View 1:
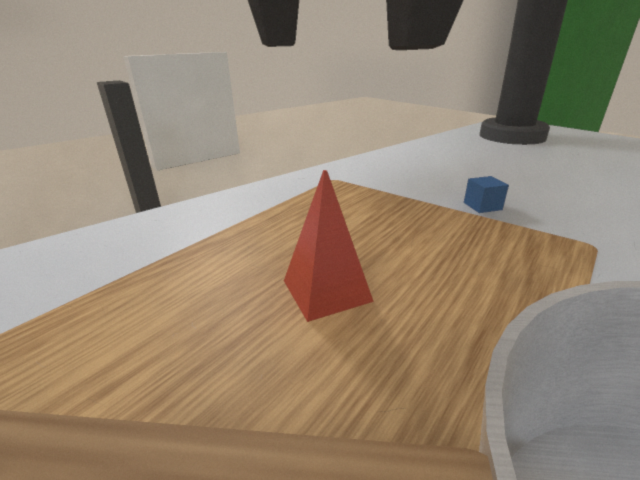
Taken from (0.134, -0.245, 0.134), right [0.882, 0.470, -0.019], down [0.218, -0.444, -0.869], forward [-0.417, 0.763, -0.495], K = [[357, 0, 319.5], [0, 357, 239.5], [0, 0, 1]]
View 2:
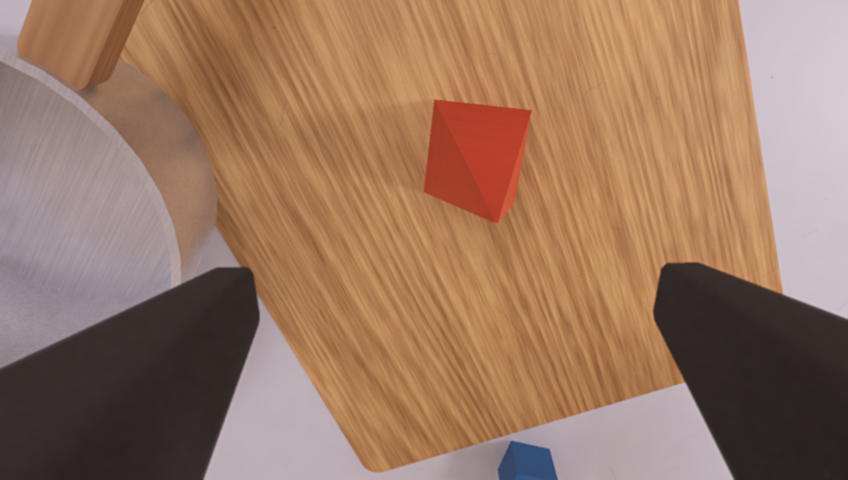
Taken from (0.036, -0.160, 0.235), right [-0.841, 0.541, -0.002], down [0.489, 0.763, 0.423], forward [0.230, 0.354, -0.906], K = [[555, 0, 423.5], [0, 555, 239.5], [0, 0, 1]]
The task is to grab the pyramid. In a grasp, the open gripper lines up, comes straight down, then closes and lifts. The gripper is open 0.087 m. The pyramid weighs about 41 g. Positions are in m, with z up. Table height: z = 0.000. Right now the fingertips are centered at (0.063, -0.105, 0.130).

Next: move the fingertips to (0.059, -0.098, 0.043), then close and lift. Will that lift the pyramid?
Yes
